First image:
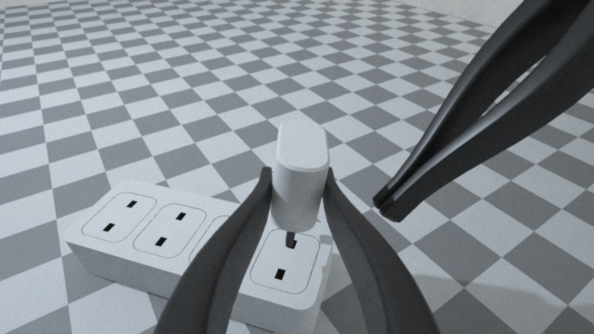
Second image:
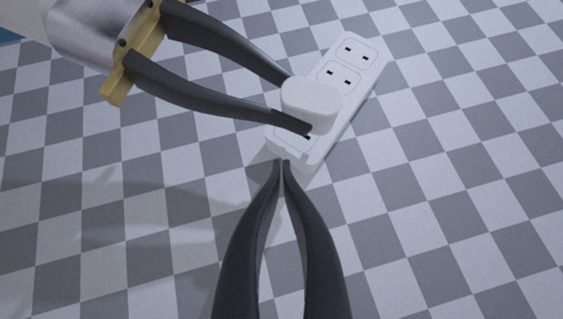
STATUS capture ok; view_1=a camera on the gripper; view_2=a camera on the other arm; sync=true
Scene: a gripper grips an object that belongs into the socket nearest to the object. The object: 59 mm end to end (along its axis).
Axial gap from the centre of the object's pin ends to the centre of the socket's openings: 17.2 mm
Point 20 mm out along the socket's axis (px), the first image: (285, 235)
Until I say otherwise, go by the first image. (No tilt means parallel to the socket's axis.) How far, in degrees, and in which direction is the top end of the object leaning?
7° to the right
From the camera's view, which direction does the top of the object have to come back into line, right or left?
Left
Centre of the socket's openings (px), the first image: (286, 258)
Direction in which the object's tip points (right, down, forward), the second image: [0.05, 0.22, 0.98]
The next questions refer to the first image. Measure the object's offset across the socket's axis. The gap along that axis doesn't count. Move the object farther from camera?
No
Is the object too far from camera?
Yes
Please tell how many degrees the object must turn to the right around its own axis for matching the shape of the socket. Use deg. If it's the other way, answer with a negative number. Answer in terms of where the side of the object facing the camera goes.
-17
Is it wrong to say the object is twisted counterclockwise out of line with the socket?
No
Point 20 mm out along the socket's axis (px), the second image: (298, 121)
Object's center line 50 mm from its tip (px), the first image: (301, 157)
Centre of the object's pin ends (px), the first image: (289, 227)
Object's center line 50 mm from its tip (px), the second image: (310, 101)
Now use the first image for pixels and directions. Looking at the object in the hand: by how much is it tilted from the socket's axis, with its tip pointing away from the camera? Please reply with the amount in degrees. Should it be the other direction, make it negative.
0
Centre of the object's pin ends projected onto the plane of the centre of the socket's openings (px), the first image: (289, 247)
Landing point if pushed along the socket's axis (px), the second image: (305, 135)
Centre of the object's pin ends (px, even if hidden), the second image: (306, 127)
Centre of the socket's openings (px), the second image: (297, 131)
